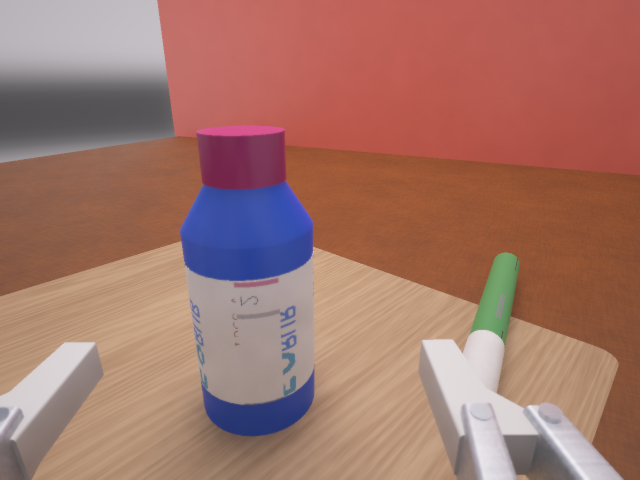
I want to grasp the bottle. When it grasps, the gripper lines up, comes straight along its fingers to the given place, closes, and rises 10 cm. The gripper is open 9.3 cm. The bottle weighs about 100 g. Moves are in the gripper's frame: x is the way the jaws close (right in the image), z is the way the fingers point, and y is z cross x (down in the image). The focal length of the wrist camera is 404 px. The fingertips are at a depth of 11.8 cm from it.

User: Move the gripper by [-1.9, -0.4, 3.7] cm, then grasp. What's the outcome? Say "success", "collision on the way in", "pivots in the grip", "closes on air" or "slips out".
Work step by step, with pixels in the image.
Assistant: Open fingertips: [95, 288] and [345, 286]
Their height above the table: 5.0 cm
Way in: clear.
The fingers overlap it by 2.2 cm from their tips.
Width at the pads: 4.5 cm
Once gripped, the pads press on it about 5° from head-on.
Weight: about 100 g
Center of mass: [253, 294]
The pads can hold that.
Answer: success

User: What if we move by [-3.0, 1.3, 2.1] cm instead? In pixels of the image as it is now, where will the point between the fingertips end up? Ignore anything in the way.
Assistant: [184, 350]

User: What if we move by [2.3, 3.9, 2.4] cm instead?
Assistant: [334, 400]

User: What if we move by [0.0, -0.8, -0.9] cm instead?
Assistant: [254, 355]

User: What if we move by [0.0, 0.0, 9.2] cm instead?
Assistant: [283, 241]

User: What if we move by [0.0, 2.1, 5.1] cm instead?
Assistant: [278, 321]

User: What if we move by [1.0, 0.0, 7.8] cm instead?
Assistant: [302, 251]

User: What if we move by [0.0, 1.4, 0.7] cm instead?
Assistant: [266, 380]
